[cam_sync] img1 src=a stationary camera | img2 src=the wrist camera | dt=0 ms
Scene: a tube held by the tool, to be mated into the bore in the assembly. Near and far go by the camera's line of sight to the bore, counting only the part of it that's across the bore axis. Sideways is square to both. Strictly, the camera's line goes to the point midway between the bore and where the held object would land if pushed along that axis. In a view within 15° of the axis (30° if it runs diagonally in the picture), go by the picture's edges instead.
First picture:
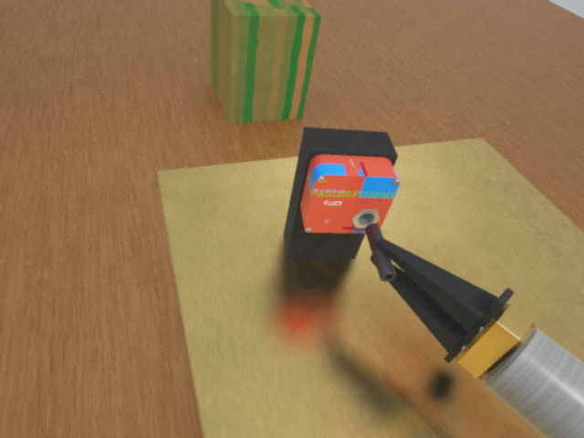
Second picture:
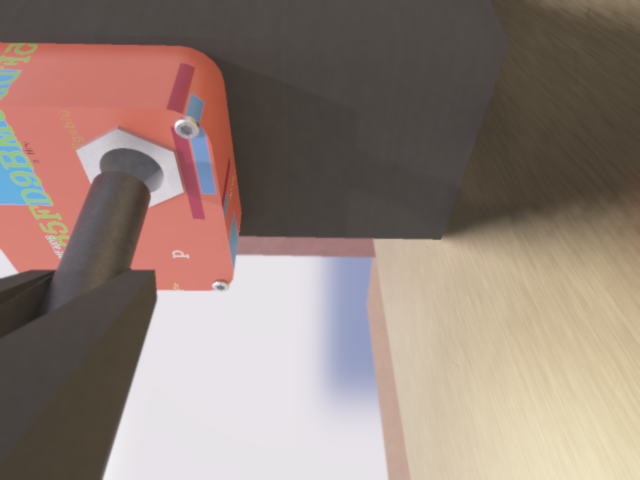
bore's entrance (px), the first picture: [366, 219]
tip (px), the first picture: [372, 228]
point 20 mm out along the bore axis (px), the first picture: [370, 233]
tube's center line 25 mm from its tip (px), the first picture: [378, 246]
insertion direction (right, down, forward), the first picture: [-0.10, -0.73, 0.68]
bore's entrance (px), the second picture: [132, 172]
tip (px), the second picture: [121, 192]
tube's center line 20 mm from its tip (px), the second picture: [101, 249]
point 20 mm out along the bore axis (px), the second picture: [115, 223]
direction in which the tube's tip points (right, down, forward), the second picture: [0.02, -0.78, 0.63]
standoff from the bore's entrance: 11.9 mm
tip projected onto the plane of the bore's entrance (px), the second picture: [131, 162]
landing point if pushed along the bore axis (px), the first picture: [369, 220]
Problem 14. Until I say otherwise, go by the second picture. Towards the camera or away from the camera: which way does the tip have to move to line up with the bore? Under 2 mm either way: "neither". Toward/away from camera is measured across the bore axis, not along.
away
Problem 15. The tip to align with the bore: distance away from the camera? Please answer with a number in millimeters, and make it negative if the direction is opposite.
3.9
